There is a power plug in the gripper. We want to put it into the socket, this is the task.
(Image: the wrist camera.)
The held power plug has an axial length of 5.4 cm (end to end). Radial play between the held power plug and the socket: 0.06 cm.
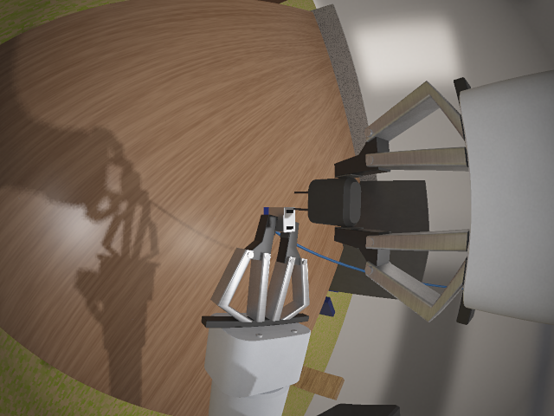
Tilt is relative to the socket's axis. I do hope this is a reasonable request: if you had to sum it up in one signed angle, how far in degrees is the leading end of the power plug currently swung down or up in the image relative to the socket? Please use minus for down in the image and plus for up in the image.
+2°

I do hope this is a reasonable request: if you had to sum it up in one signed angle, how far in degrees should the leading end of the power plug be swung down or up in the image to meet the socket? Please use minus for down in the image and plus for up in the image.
-2°

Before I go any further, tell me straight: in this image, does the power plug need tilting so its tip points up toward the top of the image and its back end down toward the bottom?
No

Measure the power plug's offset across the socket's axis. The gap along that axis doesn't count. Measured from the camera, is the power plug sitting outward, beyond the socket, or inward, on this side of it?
Outward

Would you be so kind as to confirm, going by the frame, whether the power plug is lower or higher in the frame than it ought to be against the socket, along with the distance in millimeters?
Higher, 15 mm

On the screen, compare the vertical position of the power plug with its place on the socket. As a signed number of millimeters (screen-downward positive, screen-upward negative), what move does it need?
+15 mm

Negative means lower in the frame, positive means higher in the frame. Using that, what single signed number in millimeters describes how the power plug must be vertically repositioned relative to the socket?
-15 mm
